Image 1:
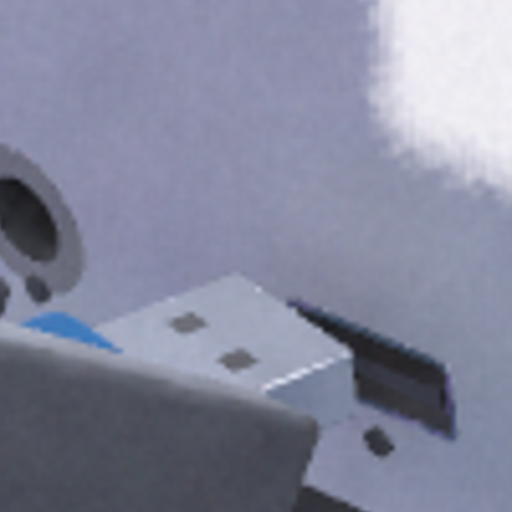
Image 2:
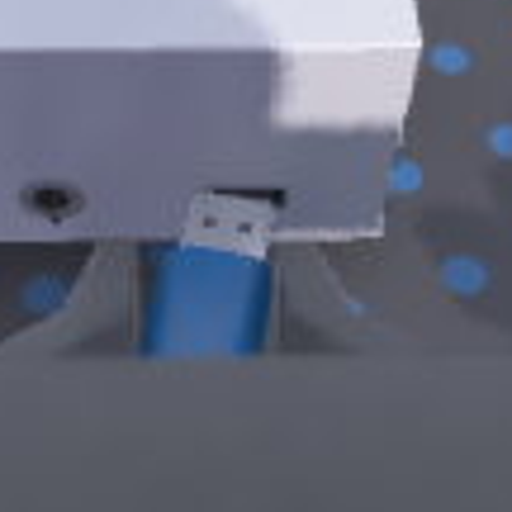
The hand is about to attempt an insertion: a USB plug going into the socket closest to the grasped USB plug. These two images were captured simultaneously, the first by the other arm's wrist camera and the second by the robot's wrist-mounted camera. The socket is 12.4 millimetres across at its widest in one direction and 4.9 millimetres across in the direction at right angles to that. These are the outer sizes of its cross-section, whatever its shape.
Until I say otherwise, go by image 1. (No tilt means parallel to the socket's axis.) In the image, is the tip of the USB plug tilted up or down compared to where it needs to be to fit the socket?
down
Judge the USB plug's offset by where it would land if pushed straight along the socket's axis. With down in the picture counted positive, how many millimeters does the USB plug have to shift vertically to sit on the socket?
3.7 mm
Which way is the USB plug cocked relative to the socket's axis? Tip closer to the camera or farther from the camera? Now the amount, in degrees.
Closer, 6°
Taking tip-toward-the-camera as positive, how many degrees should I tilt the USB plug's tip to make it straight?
-6 degrees
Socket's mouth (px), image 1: (371, 369)
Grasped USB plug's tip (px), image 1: (298, 342)
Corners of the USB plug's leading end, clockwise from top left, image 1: (238, 269), (354, 350), (359, 416), (244, 334)
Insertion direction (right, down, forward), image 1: [0.62, -0.50, 0.60]
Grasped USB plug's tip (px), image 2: (233, 205)
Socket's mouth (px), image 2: (243, 198)
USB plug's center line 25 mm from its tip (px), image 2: (200, 344)
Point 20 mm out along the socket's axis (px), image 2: (247, 309)
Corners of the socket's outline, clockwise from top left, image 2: (204, 189), (283, 188), (282, 206), (204, 207)
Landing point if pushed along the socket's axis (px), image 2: (233, 184)
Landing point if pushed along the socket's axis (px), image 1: (343, 311)
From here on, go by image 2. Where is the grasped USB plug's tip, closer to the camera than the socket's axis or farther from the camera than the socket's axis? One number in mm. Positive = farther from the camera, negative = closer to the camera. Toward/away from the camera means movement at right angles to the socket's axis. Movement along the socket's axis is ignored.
-3.5
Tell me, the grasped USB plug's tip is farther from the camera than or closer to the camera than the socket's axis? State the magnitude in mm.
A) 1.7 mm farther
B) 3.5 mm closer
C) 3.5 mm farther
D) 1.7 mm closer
B
